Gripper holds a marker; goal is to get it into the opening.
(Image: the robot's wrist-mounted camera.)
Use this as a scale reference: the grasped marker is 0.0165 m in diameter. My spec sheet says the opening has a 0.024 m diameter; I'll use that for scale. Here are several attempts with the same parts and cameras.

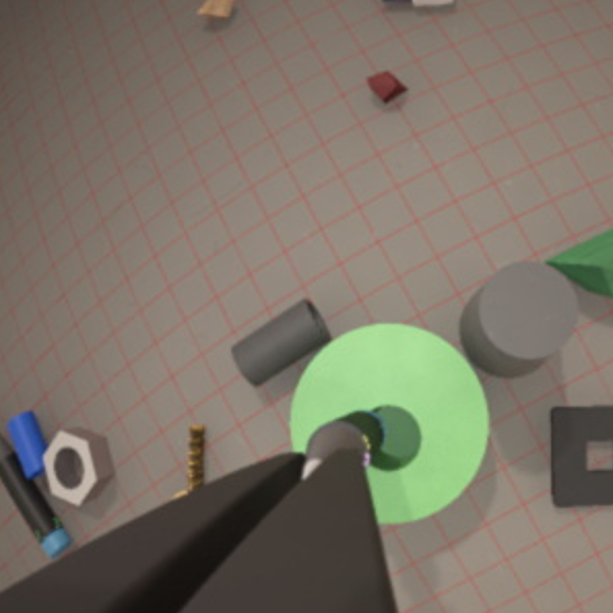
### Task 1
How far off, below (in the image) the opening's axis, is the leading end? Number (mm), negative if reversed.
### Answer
-3
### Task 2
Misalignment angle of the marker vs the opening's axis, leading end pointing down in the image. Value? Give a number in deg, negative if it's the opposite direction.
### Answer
0
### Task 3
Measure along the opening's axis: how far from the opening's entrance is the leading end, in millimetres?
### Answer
Can't tell exactly from nearly end-on: about 0 to 21 mm. A side view would help.

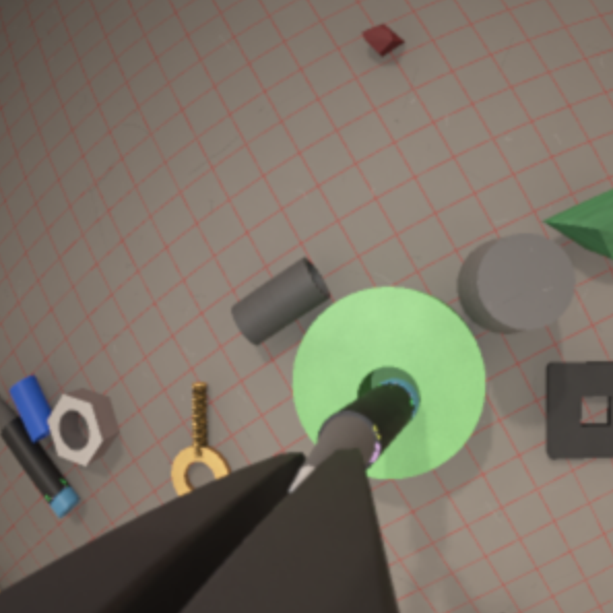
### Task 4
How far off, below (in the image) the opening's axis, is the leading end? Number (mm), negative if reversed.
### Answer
-1
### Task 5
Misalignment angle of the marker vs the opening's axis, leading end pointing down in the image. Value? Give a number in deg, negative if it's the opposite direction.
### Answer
+1
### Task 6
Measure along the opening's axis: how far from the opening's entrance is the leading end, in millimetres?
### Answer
Can't tell exactly from nearly end-on: about 9 to 30 mm. A side view would help.

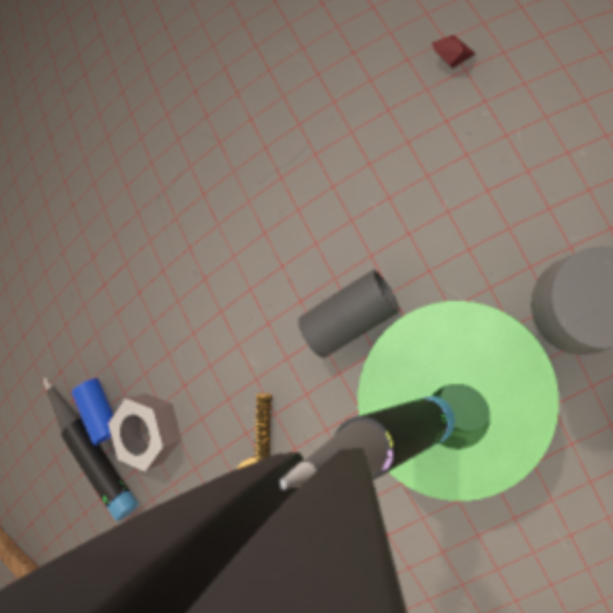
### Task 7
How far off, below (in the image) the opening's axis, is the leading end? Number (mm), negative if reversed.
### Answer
0
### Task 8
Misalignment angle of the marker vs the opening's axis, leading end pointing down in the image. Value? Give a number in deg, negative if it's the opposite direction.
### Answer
+3
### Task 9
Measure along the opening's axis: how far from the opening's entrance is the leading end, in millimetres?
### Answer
Can't tell exactly from nearly end-on: about 4 to 25 mm. A side view would help.
